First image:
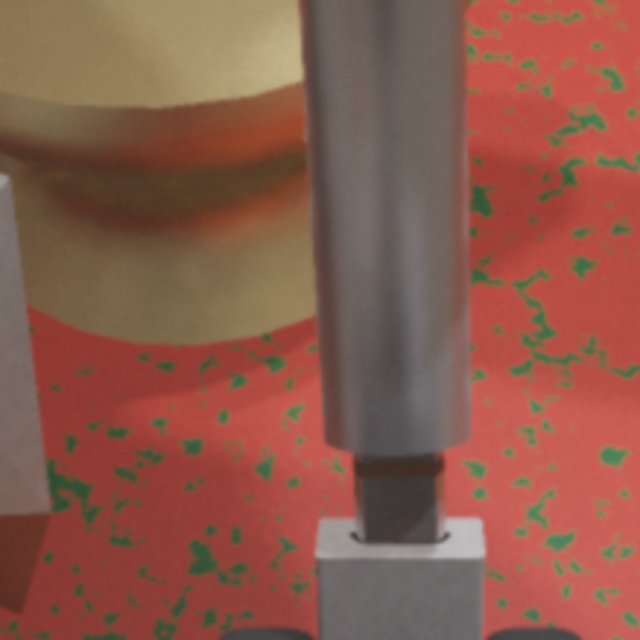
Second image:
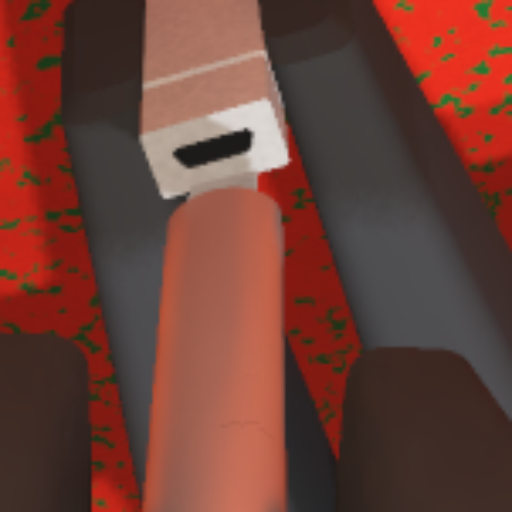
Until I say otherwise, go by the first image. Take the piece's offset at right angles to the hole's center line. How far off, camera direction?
2 mm too close to the camera.
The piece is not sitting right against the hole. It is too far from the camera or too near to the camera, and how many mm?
Too near to the camera, by 2 mm.
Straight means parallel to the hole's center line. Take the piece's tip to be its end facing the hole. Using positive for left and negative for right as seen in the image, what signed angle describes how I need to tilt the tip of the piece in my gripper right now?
2°
